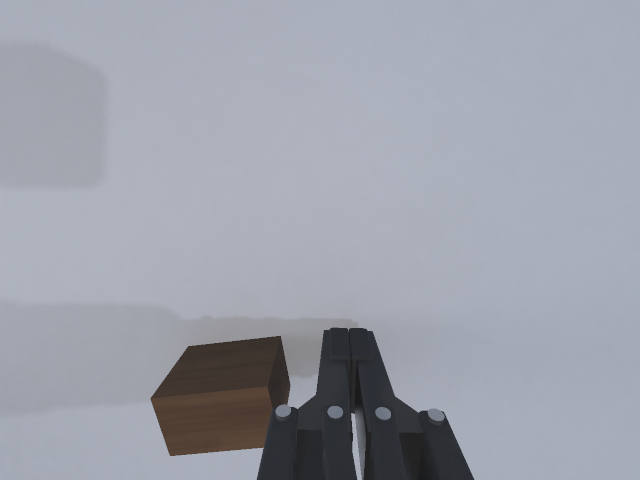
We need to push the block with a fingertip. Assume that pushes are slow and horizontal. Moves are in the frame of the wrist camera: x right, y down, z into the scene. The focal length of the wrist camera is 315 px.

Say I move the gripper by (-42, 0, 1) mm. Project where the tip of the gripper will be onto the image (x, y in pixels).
(255, 352)

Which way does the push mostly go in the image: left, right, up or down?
left

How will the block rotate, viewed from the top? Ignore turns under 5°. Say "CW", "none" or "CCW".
CCW

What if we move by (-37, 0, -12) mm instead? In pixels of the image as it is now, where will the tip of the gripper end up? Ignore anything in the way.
(259, 364)
